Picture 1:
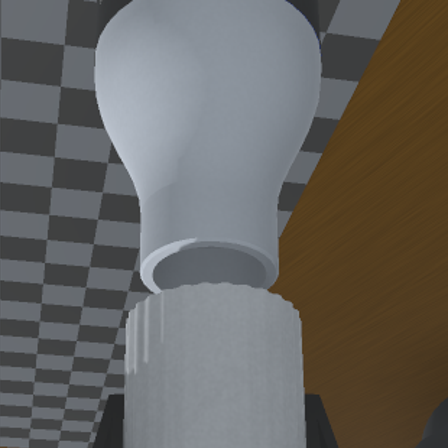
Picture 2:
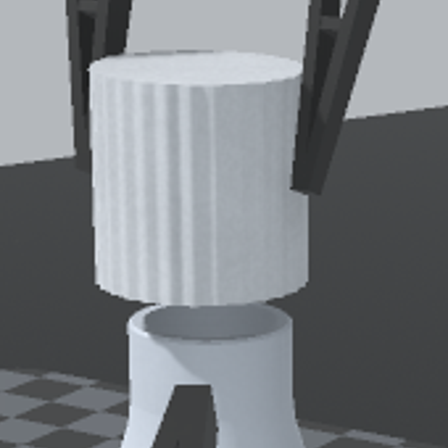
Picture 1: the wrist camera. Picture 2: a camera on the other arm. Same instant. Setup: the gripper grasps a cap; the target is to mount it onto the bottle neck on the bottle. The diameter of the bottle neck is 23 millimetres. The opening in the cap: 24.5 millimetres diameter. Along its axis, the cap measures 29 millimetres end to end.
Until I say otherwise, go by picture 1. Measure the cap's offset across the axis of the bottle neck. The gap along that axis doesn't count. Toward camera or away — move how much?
4.1 mm toward the camera.
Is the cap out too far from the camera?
Yes
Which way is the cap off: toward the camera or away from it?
Away from the camera, 4.1 mm.
